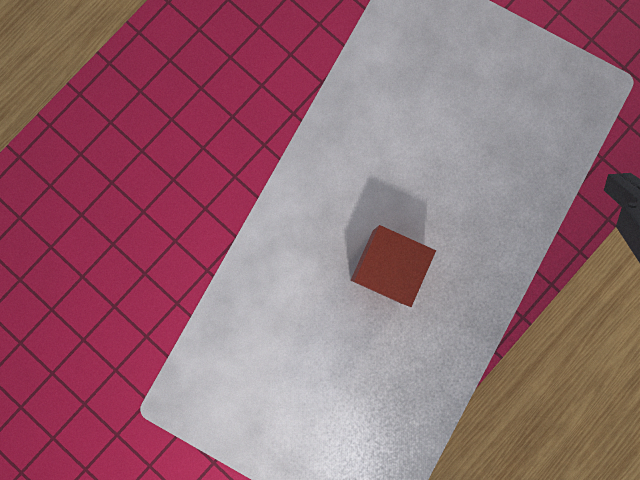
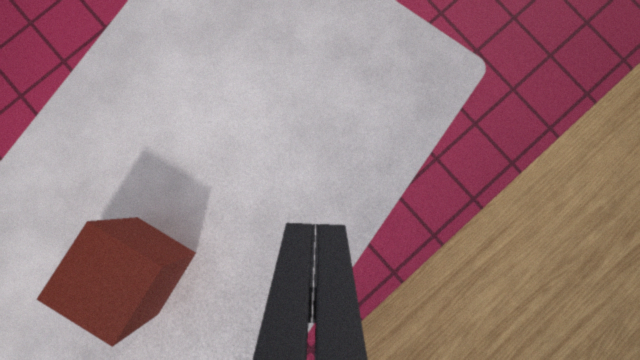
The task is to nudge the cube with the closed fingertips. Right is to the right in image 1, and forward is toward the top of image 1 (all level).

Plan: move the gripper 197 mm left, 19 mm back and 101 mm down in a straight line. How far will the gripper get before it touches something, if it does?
All the way
